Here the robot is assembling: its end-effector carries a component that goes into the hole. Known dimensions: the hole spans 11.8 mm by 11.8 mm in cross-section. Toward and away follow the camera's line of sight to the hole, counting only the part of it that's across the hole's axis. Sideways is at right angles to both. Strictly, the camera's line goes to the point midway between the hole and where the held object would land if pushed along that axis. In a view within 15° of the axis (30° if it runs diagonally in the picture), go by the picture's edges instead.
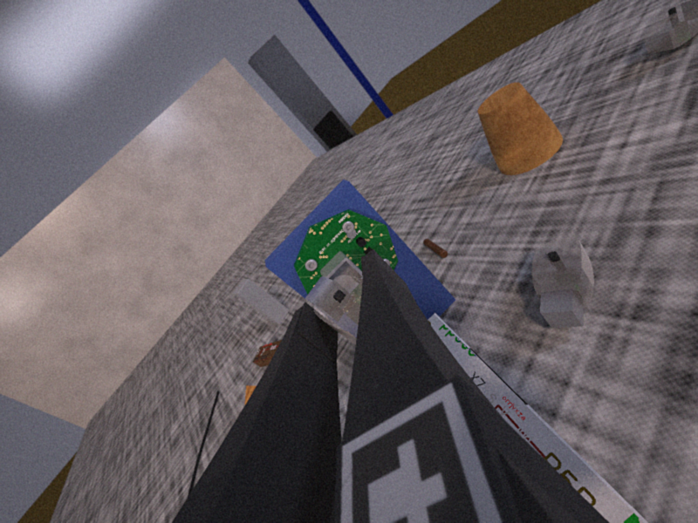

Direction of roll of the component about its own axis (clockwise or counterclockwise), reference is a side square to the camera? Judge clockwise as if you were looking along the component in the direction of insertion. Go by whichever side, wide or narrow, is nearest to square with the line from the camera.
Clockwise
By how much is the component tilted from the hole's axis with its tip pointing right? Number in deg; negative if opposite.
-19
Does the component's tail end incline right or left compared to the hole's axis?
Right
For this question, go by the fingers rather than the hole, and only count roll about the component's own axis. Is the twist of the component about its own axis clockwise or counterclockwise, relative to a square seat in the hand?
Clockwise
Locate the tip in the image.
(322, 294)
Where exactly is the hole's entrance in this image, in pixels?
(345, 278)
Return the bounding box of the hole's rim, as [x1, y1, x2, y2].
[327, 260, 362, 294]
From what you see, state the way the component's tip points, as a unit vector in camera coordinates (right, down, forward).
[-0.54, -0.15, 0.83]
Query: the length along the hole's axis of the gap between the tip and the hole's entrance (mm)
13.3
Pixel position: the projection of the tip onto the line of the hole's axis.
(353, 289)
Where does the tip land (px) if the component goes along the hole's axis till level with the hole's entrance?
(316, 282)
